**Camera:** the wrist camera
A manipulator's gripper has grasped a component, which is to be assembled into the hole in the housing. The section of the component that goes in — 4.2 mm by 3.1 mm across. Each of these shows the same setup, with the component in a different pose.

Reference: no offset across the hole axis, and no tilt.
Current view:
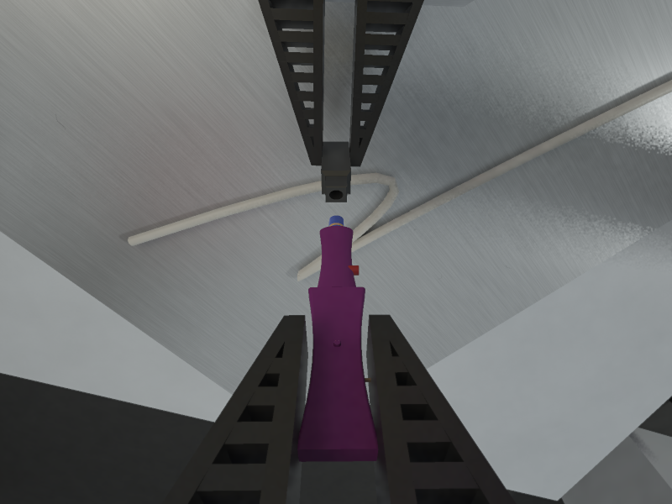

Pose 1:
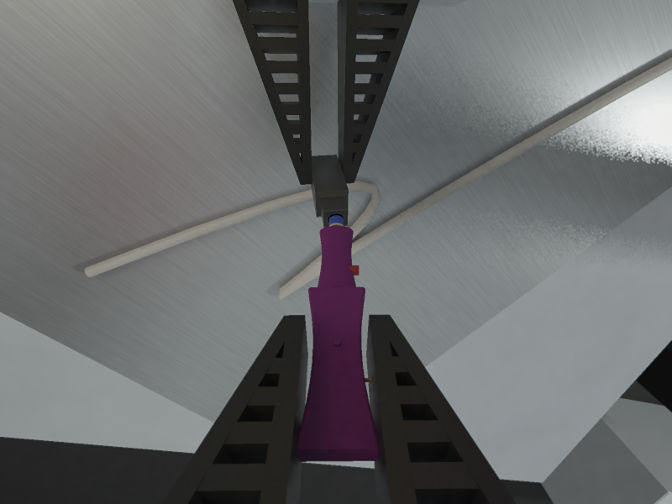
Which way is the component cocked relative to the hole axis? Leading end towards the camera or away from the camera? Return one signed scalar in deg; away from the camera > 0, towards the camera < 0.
2
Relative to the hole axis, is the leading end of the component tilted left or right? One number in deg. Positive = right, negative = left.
7
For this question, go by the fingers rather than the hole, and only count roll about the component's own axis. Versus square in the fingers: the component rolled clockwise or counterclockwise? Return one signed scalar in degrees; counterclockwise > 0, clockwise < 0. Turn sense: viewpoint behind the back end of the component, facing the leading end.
0
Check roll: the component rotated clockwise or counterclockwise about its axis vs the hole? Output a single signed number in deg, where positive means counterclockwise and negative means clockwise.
0
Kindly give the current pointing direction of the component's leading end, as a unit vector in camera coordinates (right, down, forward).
[-0.01, -0.61, 0.79]

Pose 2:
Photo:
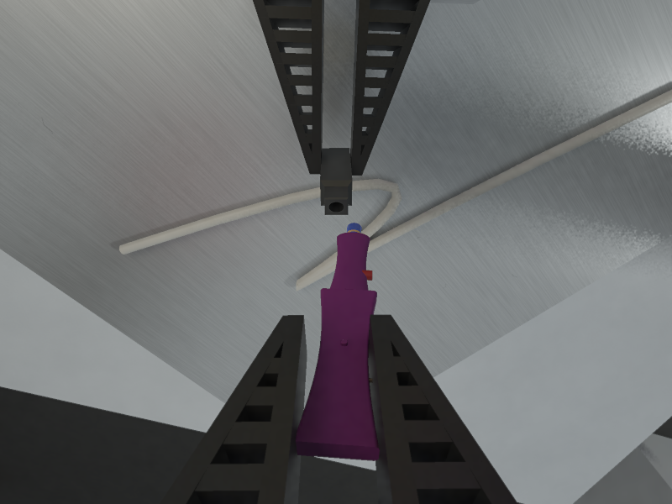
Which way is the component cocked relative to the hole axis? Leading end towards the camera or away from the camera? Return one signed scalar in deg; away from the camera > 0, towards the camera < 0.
3
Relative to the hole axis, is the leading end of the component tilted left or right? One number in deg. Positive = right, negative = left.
5
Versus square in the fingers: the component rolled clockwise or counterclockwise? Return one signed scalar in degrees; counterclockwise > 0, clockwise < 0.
0
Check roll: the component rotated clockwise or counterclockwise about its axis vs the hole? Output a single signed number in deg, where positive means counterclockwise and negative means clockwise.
0
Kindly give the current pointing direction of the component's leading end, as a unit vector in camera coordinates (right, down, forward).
[0.08, -0.56, 0.82]
